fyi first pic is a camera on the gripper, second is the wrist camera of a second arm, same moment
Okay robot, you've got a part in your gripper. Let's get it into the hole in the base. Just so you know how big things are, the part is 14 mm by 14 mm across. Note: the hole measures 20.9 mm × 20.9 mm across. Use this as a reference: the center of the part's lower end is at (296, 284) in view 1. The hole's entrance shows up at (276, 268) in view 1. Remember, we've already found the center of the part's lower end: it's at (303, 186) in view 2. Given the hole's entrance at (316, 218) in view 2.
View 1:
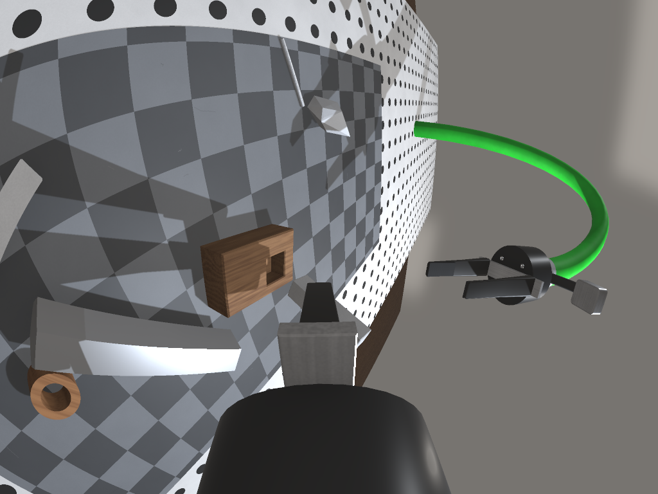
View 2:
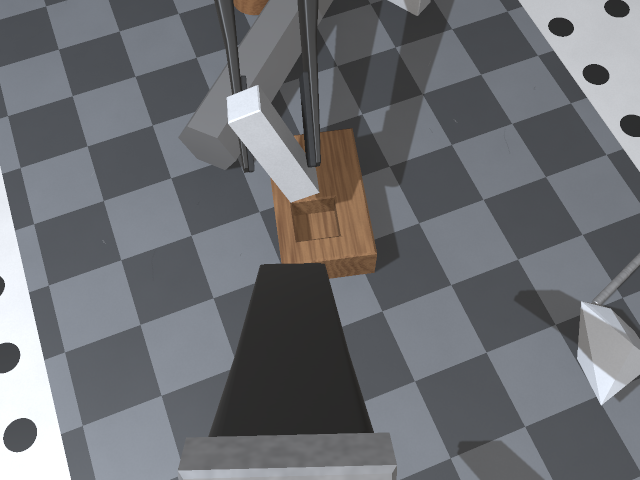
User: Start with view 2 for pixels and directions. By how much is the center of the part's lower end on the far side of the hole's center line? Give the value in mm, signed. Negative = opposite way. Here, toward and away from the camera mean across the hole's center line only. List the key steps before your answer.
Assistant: View 2: tip at (303, 186), hole at (316, 218)
View 1: tip at (296, 284), hole at (276, 268)
Let g be the gap along the axis, d the offset away from view 2's camera, and s the offset to the right in view 2
s ≈ -5.0 mm
In view 2 it looks 14.8 mm out along the axis: 0.47 g + 0.88 d + 0.01 s = 14.8
In view 1 it looks 17.3 mm out along the axis: 0.81 g - 0.53 d - 0.25 s = 17.3
Solving: g = 22.9 mm, d = 4.7 mm
=> 4.7

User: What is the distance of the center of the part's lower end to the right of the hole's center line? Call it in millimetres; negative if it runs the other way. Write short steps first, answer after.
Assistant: Tip at (303, 186), hole at (316, 218)
Gap along the axis ≈ 22.9 mm
Pushed straight in, it lands at (305, 210)
Its miss has a component of 10.3 px left
Scale that way ≈ 2.08 px/mm
Offset = 10.3 / 2.08 = 5.0 mm
=> -5.0

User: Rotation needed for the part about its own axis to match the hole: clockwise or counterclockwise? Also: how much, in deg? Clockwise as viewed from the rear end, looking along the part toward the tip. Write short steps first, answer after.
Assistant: Across its tip, its midline runs from (290, 190) to (316, 181)
Matched to the hole, that would run from (290, 190) to (316, 181)
So it's rolled about 0°
=> 0 deg

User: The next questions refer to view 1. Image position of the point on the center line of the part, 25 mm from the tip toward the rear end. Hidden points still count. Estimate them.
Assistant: (322, 307)

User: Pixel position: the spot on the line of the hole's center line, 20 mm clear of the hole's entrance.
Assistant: (297, 275)

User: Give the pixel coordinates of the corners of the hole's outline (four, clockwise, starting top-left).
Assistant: (266, 259), (284, 251), (284, 275), (267, 285)

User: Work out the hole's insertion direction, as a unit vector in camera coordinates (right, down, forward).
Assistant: [-0.87, -0.22, 0.44]

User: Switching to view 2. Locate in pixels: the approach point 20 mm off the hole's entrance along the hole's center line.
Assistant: (315, 197)

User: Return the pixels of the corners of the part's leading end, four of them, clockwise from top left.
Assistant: (289, 179), (315, 170), (318, 192), (292, 201)

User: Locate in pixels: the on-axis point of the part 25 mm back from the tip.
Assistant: (280, 154)

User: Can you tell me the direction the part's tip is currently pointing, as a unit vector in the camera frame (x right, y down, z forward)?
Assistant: [0.38, 0.47, 0.80]

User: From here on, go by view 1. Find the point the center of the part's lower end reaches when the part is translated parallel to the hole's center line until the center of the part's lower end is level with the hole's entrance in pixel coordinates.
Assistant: (271, 275)

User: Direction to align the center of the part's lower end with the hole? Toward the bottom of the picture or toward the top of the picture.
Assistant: Up

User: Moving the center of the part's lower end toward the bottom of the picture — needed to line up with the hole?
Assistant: No
